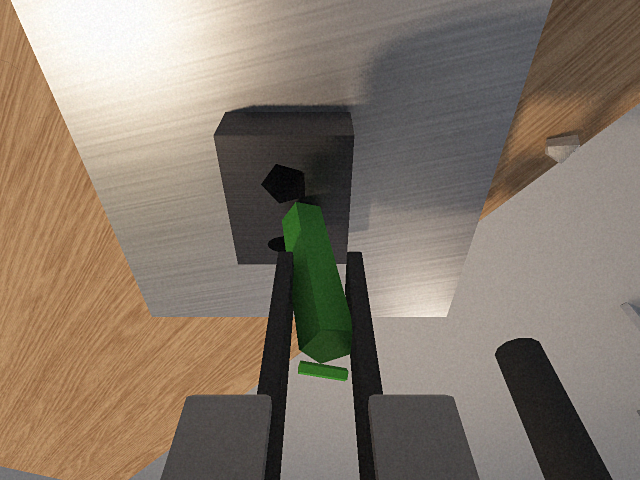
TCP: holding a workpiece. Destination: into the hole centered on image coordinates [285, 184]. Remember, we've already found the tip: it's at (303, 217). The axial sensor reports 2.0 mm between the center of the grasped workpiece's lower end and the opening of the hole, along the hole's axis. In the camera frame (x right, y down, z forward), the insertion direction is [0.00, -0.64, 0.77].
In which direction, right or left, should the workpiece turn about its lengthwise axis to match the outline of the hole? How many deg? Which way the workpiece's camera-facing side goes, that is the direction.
0°
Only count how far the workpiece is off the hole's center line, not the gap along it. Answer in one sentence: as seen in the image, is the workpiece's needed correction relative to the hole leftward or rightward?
Its needed correction is leftward.
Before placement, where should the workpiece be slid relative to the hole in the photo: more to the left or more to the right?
It should be slid more to the left.
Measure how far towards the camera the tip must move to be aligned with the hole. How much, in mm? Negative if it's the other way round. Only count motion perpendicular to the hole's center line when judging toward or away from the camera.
11
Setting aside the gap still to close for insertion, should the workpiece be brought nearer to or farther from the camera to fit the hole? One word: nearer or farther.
nearer
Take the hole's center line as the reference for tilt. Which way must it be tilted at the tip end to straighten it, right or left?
right
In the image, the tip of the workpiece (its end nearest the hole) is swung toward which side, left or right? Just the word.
left
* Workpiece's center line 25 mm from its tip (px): (313, 268)
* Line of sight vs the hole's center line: 32°
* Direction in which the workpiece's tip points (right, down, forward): [-0.15, -0.62, 0.77]
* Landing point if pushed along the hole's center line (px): (303, 214)
